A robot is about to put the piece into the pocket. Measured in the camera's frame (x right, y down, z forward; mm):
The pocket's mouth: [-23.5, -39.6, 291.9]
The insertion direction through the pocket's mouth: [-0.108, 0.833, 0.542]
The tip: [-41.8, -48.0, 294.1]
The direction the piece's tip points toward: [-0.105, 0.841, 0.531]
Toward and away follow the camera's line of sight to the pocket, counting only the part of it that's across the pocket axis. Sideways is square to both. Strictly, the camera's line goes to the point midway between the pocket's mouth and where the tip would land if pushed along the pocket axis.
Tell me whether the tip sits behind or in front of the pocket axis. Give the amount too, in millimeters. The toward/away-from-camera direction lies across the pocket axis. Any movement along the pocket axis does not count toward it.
Behind, 7.7 mm
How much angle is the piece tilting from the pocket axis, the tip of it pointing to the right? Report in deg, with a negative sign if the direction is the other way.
0
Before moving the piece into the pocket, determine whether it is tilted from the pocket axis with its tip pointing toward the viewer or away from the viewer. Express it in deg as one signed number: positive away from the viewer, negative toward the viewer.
-1
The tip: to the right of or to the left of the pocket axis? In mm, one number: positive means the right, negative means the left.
-18.3
